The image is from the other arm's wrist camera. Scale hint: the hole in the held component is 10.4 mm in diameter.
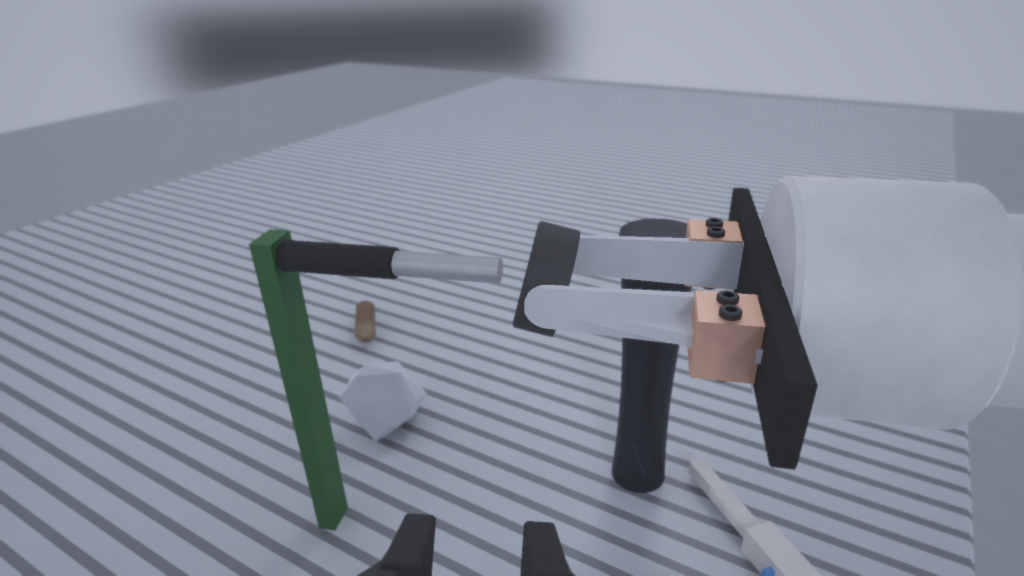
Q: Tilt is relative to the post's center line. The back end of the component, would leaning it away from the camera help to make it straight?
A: No
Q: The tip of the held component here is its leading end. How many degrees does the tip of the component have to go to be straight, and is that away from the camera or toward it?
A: 10.1°, away from the camera
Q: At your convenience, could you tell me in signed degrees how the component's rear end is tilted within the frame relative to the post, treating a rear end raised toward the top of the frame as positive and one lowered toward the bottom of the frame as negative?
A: -10.4°
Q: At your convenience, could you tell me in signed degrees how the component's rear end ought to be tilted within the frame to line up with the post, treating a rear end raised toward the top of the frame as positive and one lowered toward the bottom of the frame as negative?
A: +10.4°
